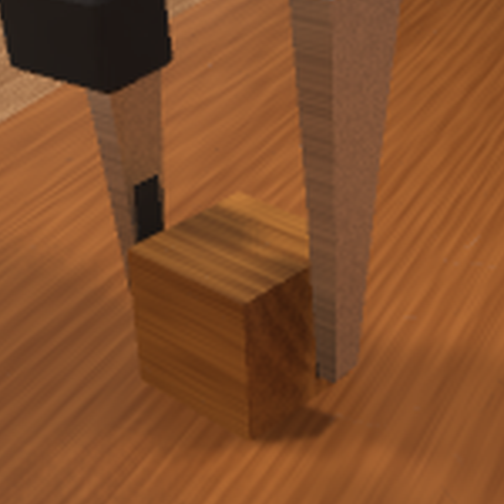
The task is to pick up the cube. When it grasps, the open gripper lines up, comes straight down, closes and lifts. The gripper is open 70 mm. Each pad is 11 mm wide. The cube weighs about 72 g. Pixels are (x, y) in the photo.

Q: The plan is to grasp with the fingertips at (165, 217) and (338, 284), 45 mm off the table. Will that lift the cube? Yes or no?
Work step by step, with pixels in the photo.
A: Way in: clear.
The fingers overlap it by 4 mm from their tips.
Width at the pads: 49 mm
Once gripped, the pads press on it head-on.
Weight: about 72 g
Center of mass: (244, 311), 4 mm horizontally from the middle of where it's gripped
The pads can hold that.
Answer: Yes
